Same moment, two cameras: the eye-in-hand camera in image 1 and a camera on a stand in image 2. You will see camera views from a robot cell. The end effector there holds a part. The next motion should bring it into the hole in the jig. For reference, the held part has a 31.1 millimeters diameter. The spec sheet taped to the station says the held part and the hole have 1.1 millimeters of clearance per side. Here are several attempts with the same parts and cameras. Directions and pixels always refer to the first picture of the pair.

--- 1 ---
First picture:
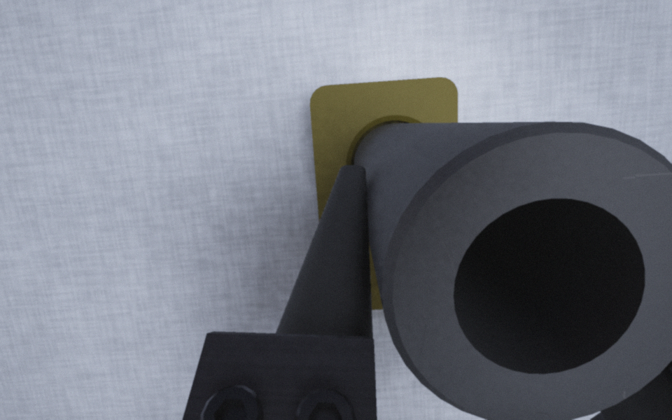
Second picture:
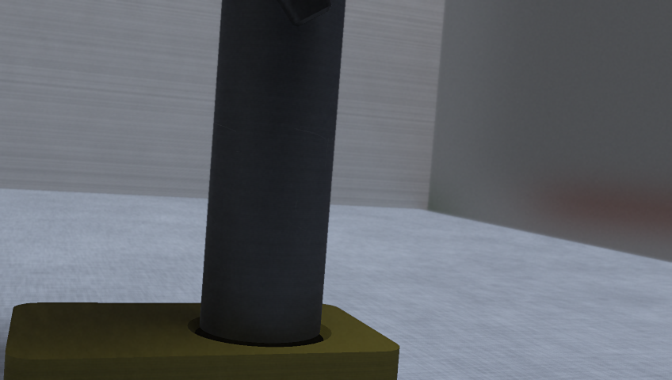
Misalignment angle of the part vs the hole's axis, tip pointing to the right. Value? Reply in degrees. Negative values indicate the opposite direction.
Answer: 0
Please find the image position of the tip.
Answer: (394, 164)
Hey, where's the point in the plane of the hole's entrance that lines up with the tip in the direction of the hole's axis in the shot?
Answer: (394, 164)

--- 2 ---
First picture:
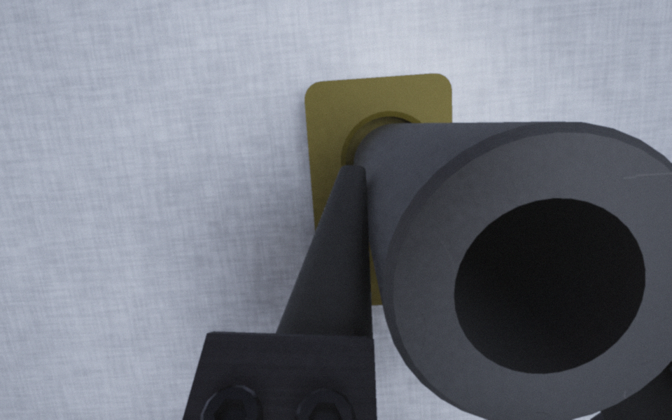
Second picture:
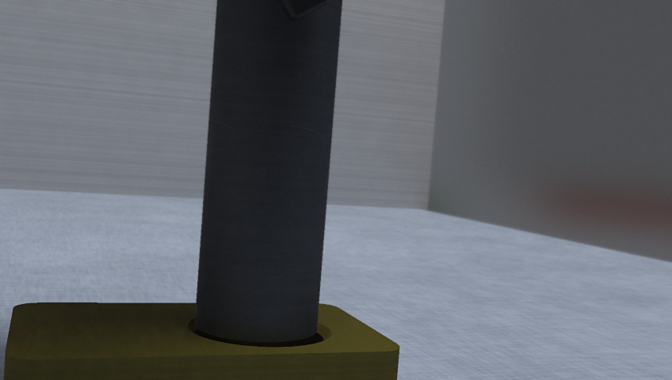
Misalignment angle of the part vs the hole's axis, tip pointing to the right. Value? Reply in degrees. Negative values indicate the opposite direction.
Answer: 0
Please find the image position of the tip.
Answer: (394, 164)
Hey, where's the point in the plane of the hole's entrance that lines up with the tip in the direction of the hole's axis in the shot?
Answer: (393, 164)

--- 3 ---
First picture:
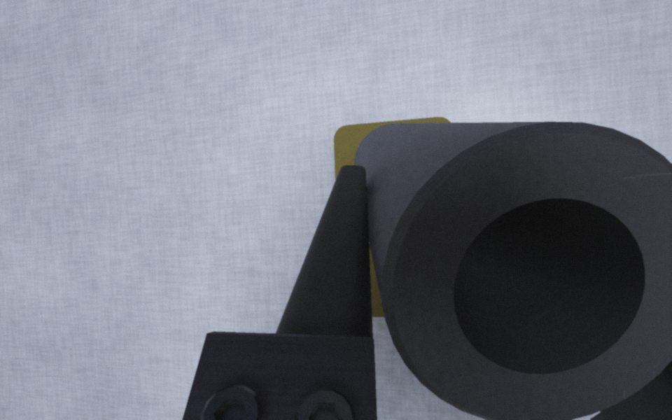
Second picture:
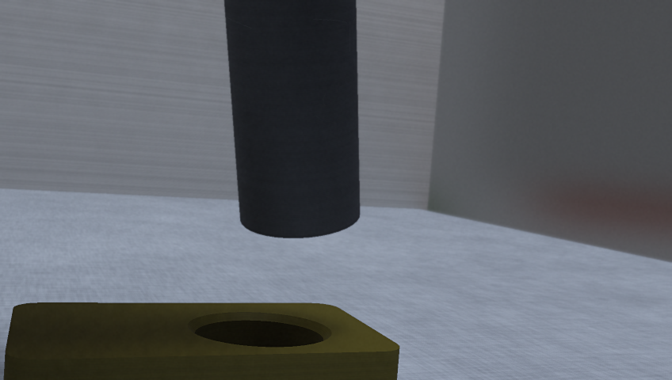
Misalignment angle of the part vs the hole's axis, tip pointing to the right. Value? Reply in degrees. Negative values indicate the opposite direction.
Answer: -13
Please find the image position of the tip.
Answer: (394, 164)
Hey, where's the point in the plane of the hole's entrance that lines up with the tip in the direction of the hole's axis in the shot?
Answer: (401, 170)

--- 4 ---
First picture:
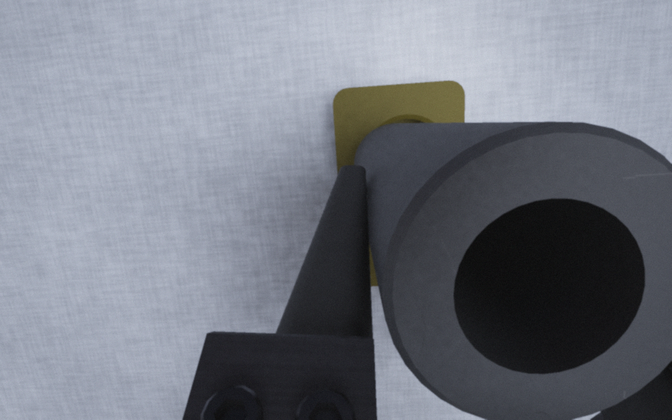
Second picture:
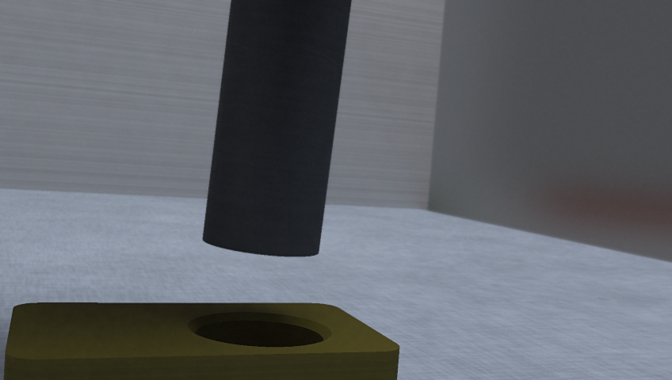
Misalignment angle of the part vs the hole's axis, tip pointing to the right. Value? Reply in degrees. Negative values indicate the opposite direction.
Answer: -2
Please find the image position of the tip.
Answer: (394, 164)
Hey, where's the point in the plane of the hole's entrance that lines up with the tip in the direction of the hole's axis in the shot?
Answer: (389, 157)

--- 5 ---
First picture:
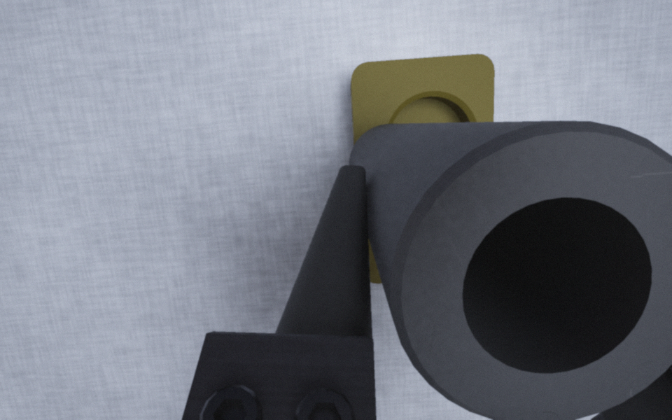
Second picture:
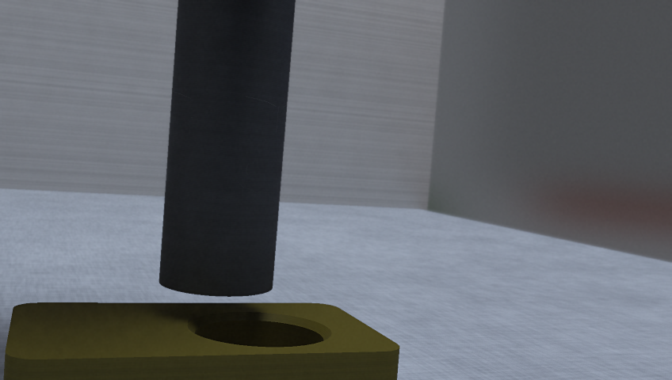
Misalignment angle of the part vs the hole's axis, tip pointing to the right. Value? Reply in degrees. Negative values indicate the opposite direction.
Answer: -1
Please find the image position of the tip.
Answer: (389, 165)
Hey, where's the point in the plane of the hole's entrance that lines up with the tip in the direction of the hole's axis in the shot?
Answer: (386, 163)
